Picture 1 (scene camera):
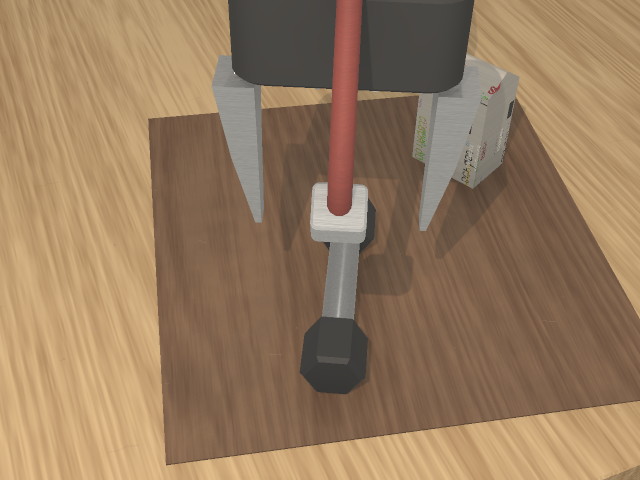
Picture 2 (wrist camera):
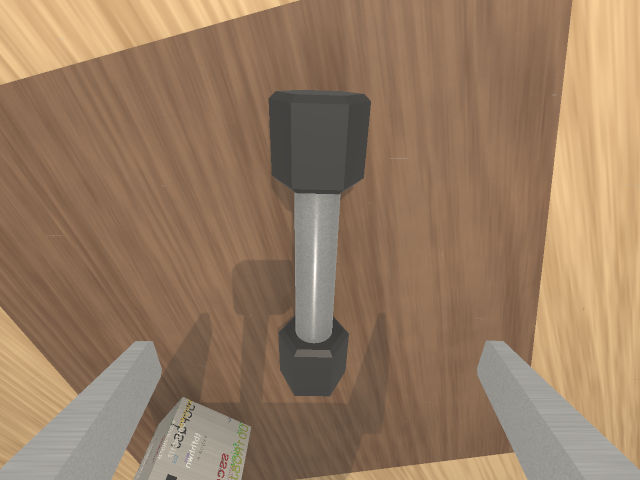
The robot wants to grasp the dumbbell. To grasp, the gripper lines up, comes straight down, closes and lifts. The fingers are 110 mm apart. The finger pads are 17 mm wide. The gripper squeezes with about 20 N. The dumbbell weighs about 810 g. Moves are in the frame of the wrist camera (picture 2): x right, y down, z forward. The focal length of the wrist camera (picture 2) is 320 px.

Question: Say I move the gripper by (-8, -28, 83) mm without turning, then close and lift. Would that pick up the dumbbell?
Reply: Yes

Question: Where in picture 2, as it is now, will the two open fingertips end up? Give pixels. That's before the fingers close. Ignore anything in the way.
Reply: (214, 258) and (398, 258)
